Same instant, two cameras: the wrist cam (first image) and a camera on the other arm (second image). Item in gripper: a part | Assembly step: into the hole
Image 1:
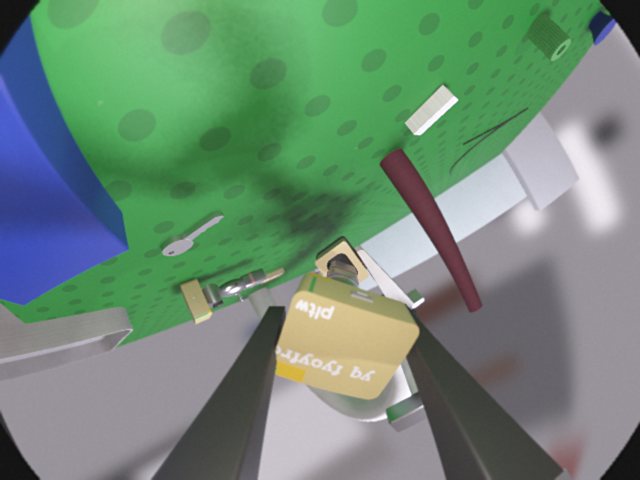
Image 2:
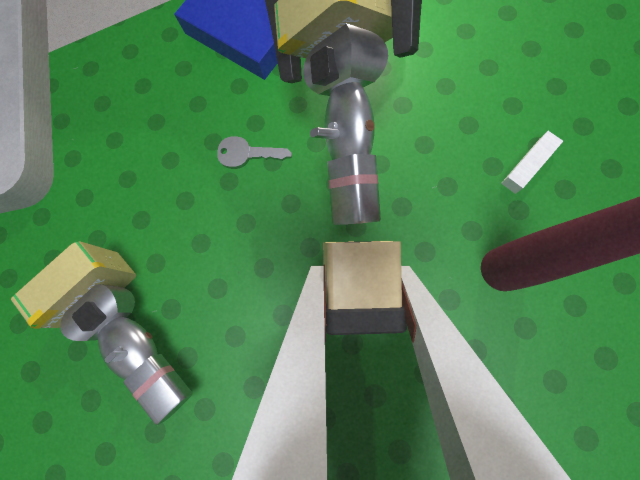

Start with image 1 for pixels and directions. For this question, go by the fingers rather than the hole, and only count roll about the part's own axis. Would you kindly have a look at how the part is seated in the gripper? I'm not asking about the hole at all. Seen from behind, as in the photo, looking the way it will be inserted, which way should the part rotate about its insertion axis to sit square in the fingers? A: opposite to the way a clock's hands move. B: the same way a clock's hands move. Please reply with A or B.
A

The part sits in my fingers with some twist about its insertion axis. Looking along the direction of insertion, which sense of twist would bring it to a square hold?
Counterclockwise

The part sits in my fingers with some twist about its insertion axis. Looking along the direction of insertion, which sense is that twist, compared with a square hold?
Clockwise

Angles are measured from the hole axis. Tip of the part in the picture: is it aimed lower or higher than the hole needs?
higher

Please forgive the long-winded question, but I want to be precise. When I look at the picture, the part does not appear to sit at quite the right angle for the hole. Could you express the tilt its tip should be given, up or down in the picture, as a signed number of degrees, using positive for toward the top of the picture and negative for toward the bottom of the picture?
-4.4°

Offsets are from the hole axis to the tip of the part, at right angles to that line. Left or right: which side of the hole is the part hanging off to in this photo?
left

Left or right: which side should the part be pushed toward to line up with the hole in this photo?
right

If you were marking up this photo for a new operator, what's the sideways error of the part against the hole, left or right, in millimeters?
Left, 0.8 mm

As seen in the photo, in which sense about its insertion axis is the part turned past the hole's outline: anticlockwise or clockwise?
anticlockwise
